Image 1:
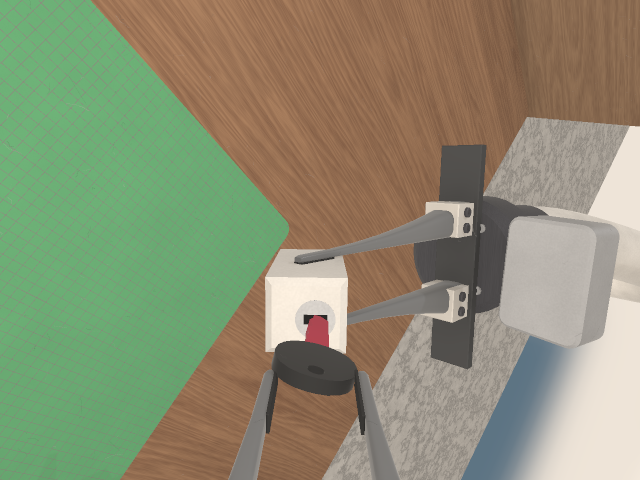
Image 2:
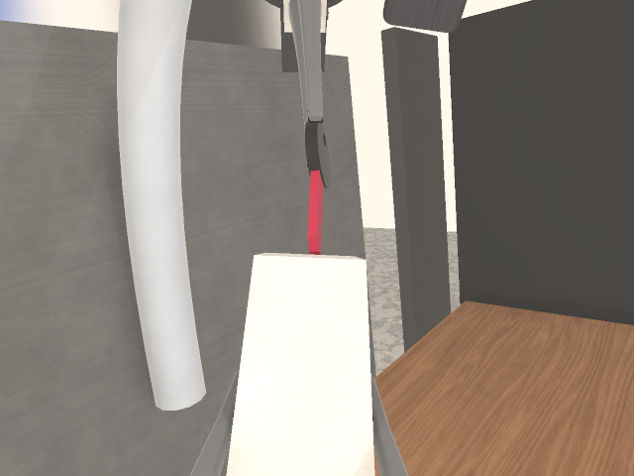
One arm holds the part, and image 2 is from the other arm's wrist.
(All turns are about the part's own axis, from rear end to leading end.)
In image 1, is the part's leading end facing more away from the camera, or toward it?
away
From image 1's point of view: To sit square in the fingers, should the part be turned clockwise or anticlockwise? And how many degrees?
anticlockwise, 13.5°
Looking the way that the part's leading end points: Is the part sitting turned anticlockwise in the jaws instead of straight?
no
